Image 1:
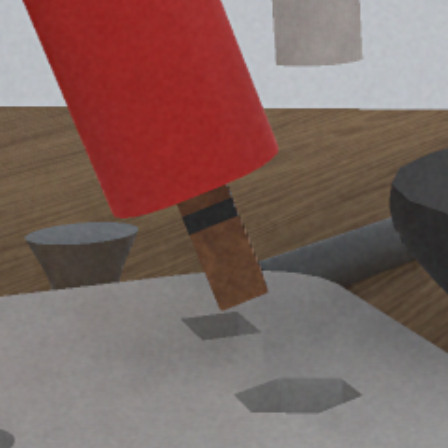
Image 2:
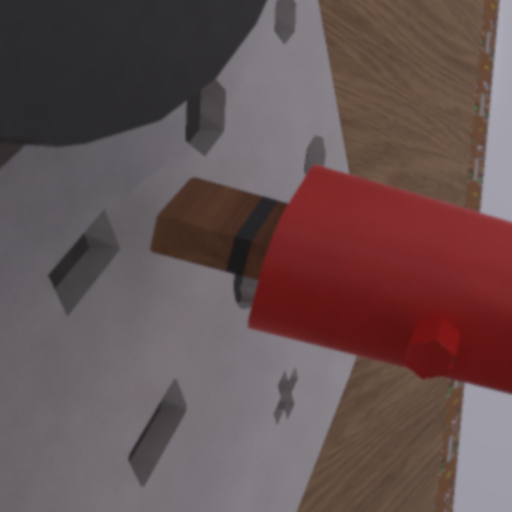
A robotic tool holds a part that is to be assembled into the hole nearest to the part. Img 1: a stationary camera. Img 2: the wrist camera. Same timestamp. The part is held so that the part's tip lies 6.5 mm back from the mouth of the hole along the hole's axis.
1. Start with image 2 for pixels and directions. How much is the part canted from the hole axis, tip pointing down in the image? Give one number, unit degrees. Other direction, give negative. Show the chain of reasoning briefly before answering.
Tip at (170, 212)
30 mm back along its center line: (382, 270)
If it were straight, that would be at (384, 224)
The difference has a component of 45.8 px down in the image
At about 7.16 px/mm, that's 45.8 / 7.16 = 6.4 mm
Its tail end leans asin(6.4 / 30) = 12° that way, so its tip points up in the image
Answer: -12
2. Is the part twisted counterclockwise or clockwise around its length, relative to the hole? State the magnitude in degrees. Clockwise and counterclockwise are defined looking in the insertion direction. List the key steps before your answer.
Across its tip, its midline runs from (167, 229) to (174, 195)
Matched to the hole, that would run from (169, 226) to (172, 198)
So it's rolled about 11° clockwise
Answer: 11° clockwise
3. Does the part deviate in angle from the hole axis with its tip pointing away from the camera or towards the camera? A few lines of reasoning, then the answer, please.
If it were straight, the part would be seen about 61° from end-on
It's seen about 76° from end-on
Its tail end leans 76 - 61 = 15° away from the camera, so its tip points towards the camera
Answer: Towards
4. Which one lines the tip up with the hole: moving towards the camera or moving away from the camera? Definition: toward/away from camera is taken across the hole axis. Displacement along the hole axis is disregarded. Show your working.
Image 2: tip at (170, 212), hole at (86, 261)
Image 1: tip at (241, 289), hole at (220, 325)
Let g be the gap along the axis, d the offset away from image 2's camera, and s the offset downward in image 2
s ≈ -7.0 mm
In image 2 it looks 8.6 mm out along the axis: 0.85 g + 0.53 d + 0.02 s = 8.6
In image 1 it looks 4.1 mm out along the axis: 0.97 g - 0.21 d + 0.13 s = 4.1
Solving: g = 6.5 mm, d = 6.1 mm
Answer: Towards
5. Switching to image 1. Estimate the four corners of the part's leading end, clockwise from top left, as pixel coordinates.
(216, 285), (259, 268), (267, 292), (222, 311)
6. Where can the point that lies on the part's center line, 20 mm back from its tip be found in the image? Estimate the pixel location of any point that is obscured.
(180, 139)
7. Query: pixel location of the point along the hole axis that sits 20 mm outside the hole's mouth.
(211, 169)
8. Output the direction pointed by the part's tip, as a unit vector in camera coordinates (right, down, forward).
[0.34, 0.91, 0.22]
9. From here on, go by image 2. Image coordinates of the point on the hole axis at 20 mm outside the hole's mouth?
(238, 269)
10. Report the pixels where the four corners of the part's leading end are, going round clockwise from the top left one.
(190, 177), (183, 210), (149, 249), (157, 214)
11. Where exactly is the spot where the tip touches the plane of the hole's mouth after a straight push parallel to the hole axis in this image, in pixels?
(124, 209)
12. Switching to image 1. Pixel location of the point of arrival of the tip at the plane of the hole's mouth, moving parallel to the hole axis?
(244, 341)
